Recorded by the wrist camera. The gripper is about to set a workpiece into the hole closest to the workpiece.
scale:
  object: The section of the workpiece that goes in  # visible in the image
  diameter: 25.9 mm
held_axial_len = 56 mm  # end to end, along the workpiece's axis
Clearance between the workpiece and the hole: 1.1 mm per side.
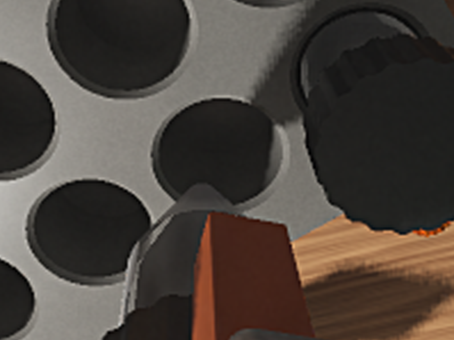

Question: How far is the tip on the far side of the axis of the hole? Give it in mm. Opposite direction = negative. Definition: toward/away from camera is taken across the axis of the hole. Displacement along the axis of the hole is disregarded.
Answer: 1.8
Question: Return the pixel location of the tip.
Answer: (201,197)
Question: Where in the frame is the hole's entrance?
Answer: (220,157)
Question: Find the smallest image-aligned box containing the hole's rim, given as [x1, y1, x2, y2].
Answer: [157, 100, 283, 210]
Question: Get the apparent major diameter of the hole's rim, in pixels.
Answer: 126 px
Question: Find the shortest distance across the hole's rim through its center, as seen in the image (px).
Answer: 109 px
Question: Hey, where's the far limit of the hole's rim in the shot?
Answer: (222,210)
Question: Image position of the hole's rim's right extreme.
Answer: (283,155)
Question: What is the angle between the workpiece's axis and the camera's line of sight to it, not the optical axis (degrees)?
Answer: 33.1°
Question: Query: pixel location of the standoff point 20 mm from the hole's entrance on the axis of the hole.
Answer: (224,214)
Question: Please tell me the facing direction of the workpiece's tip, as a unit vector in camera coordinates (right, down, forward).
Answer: [-0.02, -0.32, 0.95]
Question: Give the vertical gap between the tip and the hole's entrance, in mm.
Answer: 11.9 mm
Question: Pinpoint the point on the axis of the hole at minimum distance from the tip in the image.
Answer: (222,189)
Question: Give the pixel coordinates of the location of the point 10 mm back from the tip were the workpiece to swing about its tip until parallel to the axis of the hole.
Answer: (201,228)
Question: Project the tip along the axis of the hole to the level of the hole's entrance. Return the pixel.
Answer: (201,165)
